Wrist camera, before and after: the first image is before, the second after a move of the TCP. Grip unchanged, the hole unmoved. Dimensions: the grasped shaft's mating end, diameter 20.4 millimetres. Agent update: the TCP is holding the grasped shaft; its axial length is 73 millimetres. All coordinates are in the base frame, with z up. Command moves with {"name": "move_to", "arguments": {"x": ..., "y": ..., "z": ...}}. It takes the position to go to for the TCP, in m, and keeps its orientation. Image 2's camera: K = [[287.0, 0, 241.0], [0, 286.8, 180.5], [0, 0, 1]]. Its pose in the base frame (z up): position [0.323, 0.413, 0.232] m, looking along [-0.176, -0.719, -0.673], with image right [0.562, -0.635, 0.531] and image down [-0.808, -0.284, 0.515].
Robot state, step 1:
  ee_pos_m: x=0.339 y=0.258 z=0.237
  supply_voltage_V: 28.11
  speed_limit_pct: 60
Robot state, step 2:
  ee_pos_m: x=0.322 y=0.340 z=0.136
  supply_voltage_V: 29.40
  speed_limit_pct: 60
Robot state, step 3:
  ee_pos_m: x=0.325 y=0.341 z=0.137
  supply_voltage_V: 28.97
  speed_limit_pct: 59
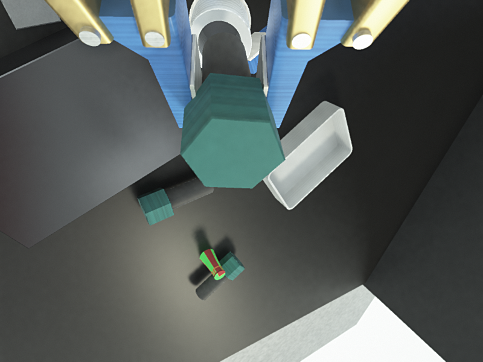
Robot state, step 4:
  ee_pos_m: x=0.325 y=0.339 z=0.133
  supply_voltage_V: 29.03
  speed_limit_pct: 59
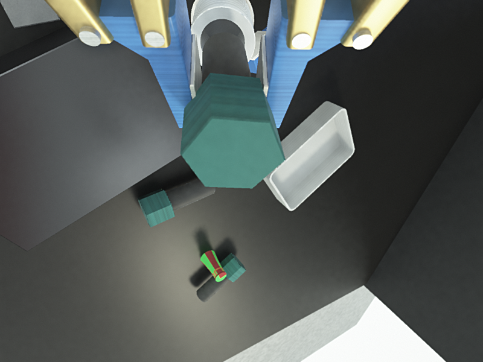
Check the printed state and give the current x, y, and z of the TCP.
x=0.325 y=0.339 z=0.133
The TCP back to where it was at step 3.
{"name": "move_to", "arguments": {"x": 0.325, "y": 0.341, "z": 0.137}}
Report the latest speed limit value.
59%
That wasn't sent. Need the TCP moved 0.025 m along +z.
{"name": "move_to", "arguments": {"x": 0.325, "y": 0.339, "z": 0.158}}
